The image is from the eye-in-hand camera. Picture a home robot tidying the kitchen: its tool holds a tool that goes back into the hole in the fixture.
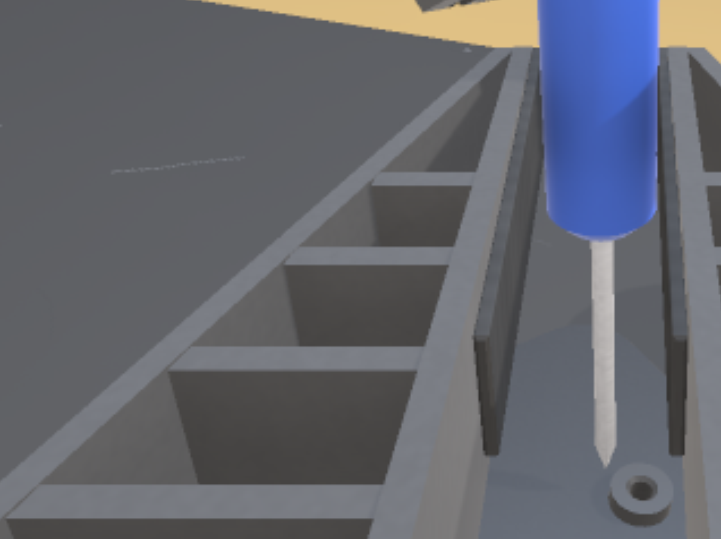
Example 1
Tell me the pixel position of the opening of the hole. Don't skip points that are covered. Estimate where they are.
x=641, y=487

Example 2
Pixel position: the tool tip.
x=605, y=466

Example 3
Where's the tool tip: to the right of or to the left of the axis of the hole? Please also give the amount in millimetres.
left, 4.5 mm

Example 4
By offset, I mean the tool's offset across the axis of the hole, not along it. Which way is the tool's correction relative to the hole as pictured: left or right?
Right

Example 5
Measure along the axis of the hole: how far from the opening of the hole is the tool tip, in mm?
2.5 mm

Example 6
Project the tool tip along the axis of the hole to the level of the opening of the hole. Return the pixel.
x=603, y=481

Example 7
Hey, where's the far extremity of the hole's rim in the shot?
x=643, y=478

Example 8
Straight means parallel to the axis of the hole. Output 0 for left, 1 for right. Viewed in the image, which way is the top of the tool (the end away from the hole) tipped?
0

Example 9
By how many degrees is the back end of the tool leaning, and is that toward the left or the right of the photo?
7°, toward the left.

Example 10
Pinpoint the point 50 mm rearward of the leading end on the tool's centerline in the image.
x=599, y=76

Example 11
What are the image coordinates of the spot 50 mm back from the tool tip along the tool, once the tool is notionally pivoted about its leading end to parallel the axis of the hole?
x=661, y=81
